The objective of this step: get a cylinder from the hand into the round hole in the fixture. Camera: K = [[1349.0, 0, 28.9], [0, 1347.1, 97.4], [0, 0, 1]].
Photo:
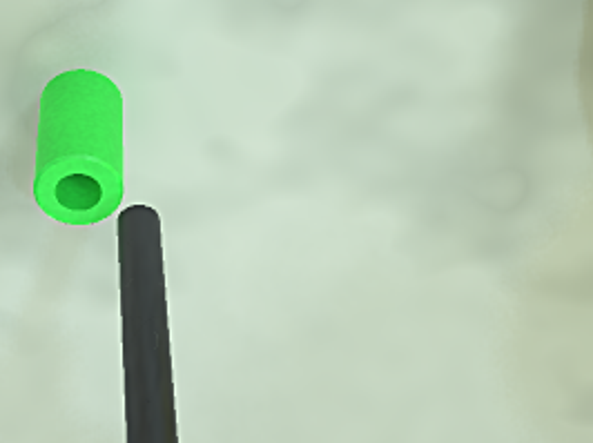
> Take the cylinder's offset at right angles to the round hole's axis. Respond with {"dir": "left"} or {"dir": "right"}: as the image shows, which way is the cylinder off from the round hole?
{"dir": "right"}
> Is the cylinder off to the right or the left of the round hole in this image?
The right
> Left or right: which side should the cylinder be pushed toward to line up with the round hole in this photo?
left
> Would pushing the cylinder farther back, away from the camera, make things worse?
No
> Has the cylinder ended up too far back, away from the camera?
No
